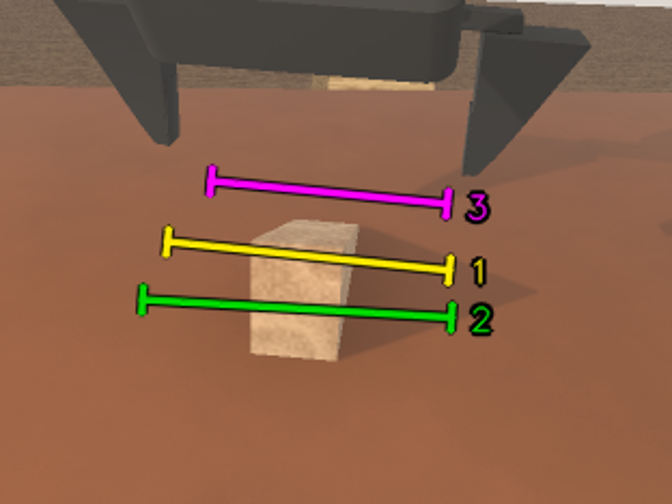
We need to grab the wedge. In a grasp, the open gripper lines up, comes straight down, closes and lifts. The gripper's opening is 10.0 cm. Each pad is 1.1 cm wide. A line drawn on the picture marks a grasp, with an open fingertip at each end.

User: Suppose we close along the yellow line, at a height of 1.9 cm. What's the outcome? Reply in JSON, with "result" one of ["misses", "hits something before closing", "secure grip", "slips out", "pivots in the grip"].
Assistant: {"result": "secure grip"}
